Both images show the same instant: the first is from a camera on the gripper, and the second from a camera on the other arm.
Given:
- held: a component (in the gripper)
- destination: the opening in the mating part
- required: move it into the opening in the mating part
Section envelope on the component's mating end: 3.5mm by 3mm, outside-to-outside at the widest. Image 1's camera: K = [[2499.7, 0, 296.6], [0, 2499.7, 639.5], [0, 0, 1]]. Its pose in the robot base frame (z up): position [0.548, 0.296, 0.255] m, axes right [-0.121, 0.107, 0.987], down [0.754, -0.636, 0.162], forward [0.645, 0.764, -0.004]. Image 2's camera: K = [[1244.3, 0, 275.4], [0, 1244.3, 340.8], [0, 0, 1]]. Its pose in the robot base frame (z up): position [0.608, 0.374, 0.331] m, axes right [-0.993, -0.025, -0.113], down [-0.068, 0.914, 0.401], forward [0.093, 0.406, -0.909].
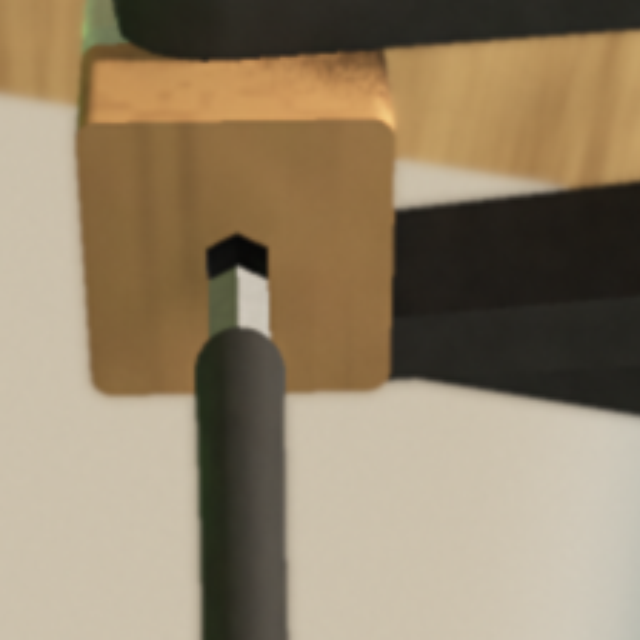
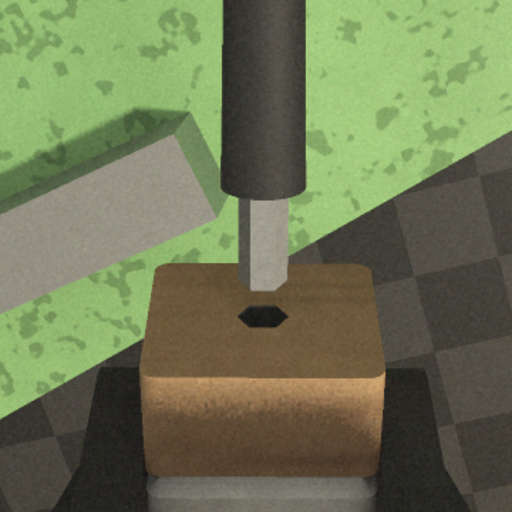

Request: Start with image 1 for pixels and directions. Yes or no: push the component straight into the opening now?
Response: Yes. It's lined up and straight, so push it straight in.
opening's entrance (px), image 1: (237, 263)
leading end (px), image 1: (238, 294)
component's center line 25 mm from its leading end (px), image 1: (244, 603)
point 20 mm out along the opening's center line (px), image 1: (242, 494)
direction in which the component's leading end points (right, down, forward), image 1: [-0.03, -0.65, 0.76]
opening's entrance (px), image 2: (262, 316)
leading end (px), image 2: (262, 280)
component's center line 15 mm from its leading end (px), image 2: (263, 80)
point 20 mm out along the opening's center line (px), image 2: (263, 50)
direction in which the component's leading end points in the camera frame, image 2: [-0.01, 0.85, 0.53]
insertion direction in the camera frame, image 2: [-0.01, 0.85, 0.53]
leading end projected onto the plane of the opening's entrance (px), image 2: (262, 316)
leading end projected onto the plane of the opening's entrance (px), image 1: (237, 263)
